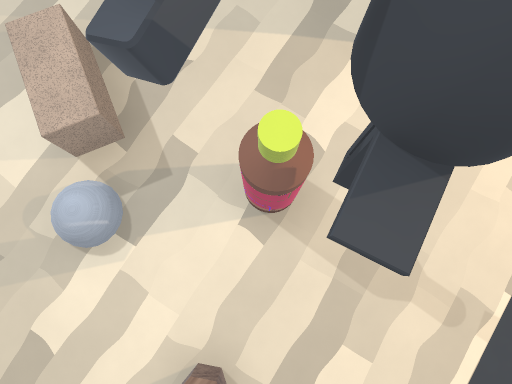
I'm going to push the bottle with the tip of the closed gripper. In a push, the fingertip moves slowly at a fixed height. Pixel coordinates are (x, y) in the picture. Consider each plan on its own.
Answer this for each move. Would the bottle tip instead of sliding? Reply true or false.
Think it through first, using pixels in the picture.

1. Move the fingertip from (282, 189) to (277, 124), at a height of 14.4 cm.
Center of mass: (273, 170)
The push is 14.4 cm up, and the edge of the base is 2.9 cm past the center of mass.
Tipping takes table friction over about 0.2, and most tables have more.
Answer: true

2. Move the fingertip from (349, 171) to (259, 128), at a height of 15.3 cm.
Center of mass: (273, 170)
The push is 15.3 cm up, and the edge of the base is 2.9 cm past the center of mass.
Tipping takes table friction over about 0.2, and most tables have more.
Answer: true
